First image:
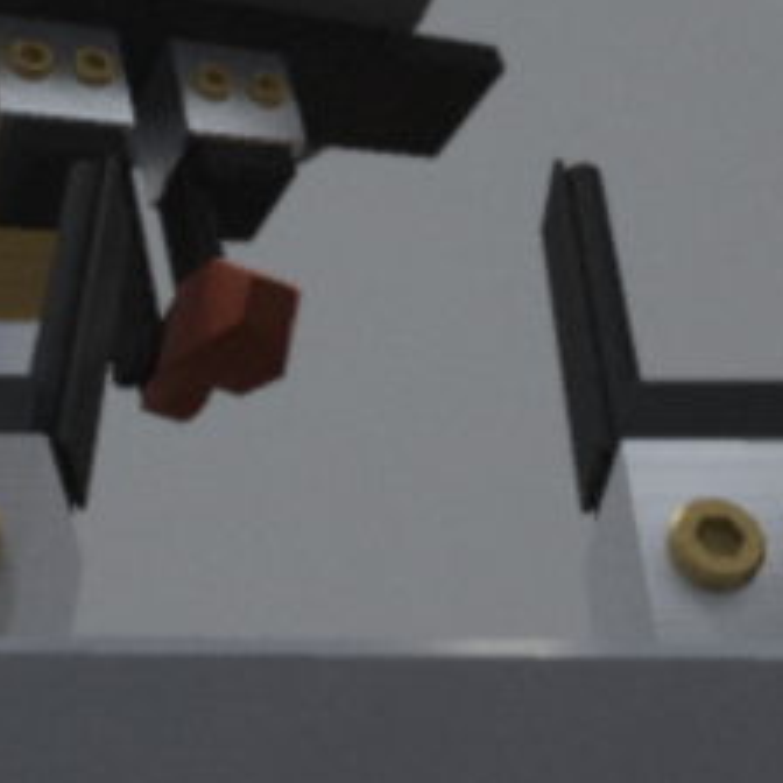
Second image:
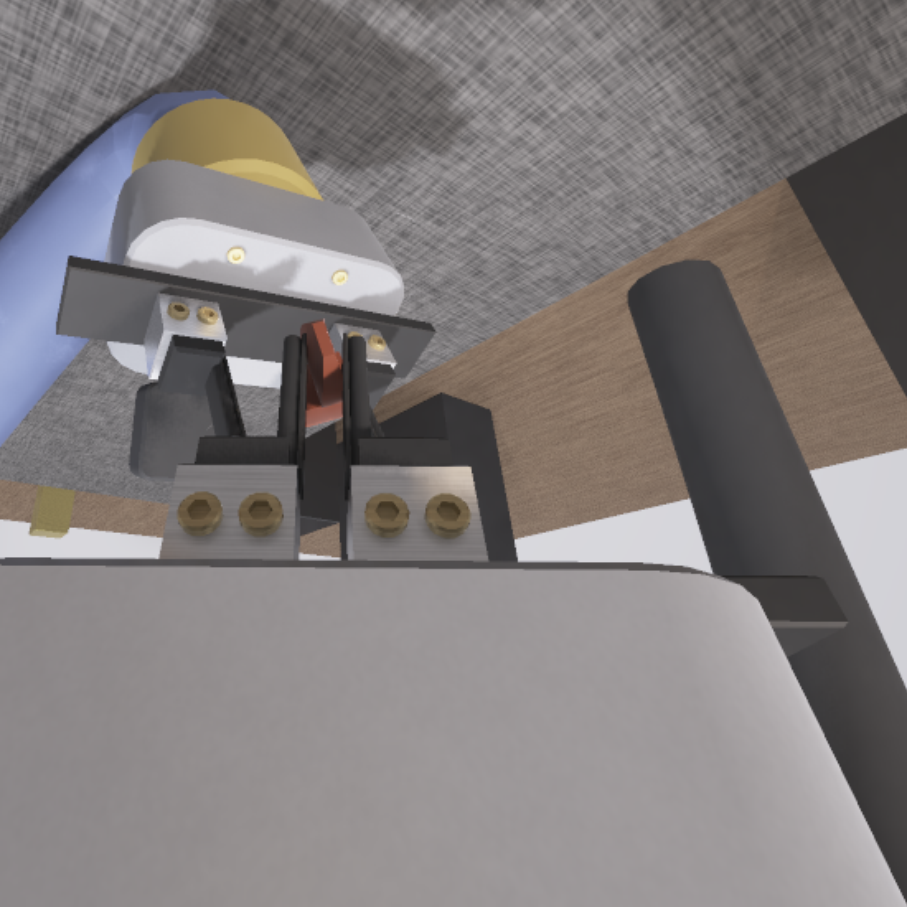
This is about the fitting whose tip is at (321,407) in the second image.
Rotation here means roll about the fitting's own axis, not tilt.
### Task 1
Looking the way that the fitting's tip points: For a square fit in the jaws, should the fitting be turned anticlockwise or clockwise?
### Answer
Clockwise
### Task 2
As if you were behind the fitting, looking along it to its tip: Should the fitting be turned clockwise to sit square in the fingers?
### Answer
Yes
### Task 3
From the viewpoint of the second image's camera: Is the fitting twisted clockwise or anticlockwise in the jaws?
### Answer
Anticlockwise
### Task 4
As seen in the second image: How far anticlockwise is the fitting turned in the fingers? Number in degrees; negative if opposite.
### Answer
+17.3
